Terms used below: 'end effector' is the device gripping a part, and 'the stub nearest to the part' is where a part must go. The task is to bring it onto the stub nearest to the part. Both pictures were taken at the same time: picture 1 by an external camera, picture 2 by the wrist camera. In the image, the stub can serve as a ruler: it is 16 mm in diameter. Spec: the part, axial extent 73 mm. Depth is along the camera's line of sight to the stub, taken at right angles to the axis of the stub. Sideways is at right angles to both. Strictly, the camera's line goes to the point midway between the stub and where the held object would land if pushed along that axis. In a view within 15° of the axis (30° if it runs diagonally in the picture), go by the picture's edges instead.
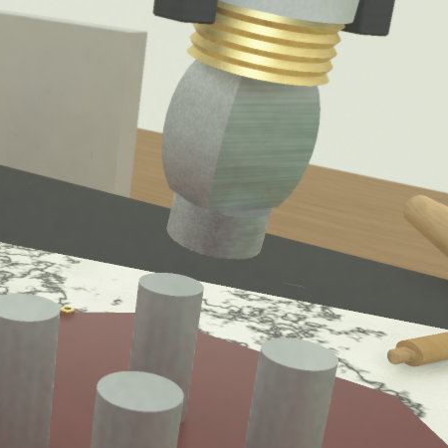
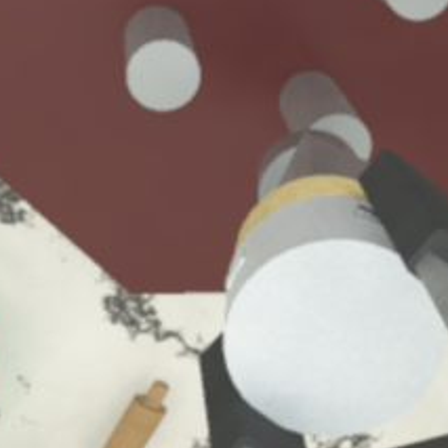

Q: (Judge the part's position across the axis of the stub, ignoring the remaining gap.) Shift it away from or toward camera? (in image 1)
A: Away

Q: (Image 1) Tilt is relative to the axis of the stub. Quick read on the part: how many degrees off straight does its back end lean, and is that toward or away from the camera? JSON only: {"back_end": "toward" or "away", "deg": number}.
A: {"back_end": "toward", "deg": 5}

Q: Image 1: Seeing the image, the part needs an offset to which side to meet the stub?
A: The left

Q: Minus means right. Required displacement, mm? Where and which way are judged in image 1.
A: 8.5 mm

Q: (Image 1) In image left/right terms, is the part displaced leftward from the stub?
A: No

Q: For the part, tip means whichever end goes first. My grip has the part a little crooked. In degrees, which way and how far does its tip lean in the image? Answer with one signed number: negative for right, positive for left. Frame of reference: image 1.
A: 6°

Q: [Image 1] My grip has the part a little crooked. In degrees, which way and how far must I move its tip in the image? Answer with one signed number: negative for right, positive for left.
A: -6°

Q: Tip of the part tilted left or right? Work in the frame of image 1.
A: Left
